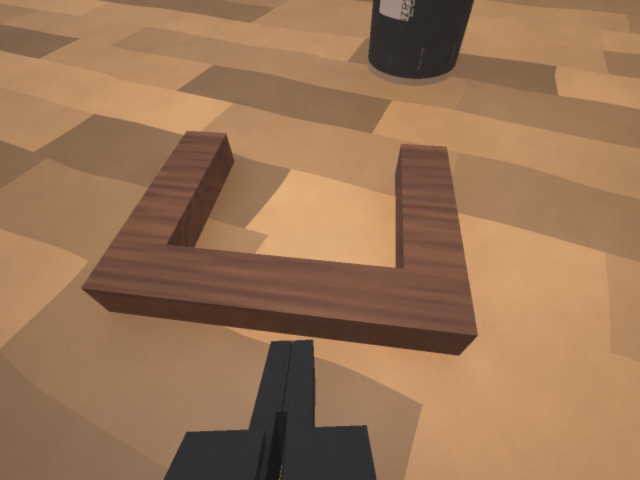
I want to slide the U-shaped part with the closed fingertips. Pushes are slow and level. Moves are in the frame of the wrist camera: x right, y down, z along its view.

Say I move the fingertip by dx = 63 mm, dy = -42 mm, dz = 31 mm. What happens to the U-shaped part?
It slides, and turns counterclockwise by about 25° (seen from above).

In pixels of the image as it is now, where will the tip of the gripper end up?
(452, 231)

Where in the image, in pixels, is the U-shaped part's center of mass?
(290, 241)
